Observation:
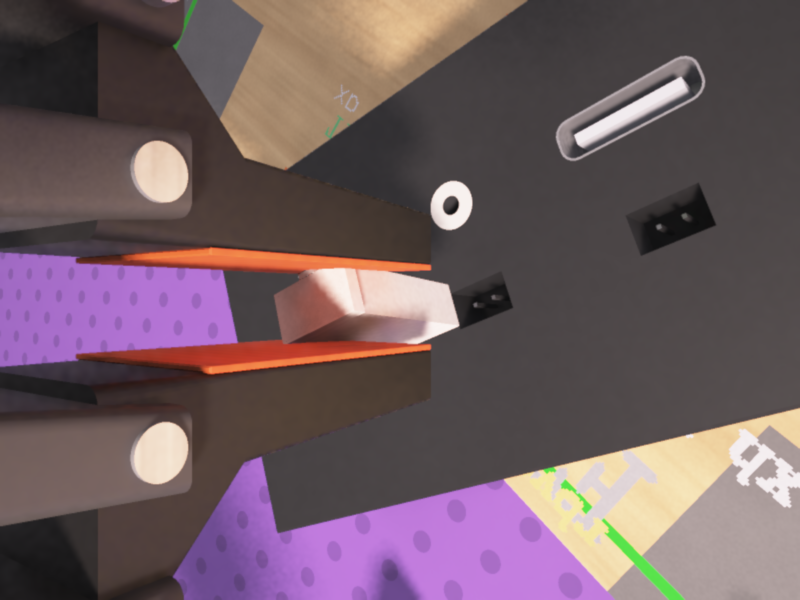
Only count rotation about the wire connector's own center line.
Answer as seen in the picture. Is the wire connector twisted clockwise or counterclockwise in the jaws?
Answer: counterclockwise
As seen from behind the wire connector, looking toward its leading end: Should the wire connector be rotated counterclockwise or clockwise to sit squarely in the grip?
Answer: clockwise
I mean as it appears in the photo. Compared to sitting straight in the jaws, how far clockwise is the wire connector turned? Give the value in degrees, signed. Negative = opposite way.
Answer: -21.6
